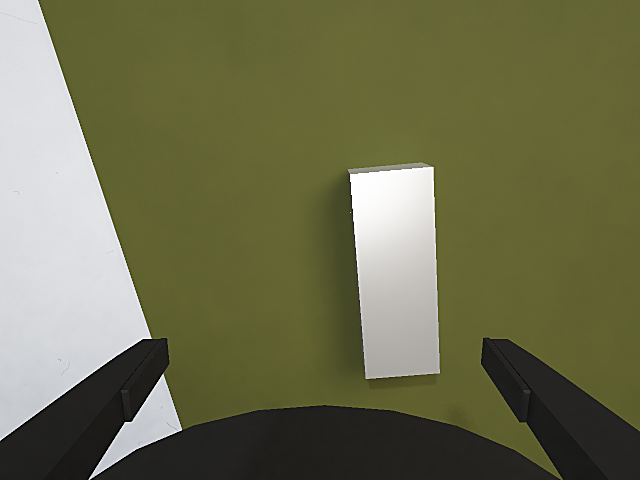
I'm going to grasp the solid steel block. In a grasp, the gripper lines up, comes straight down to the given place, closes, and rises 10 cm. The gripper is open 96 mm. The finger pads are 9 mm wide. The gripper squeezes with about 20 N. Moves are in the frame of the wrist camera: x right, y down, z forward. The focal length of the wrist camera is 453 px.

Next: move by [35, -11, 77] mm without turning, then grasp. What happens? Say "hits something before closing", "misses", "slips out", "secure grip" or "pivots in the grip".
misses

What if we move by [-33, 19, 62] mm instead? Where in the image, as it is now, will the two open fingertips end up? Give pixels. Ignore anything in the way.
[141, 358] and [357, 358]

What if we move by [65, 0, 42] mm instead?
[364, 324] and [605, 324]

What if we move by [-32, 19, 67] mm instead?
[148, 356] and [359, 356]

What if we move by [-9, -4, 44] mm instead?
[183, 313] and [421, 312]

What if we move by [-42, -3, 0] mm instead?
[32, 342] and [344, 341]
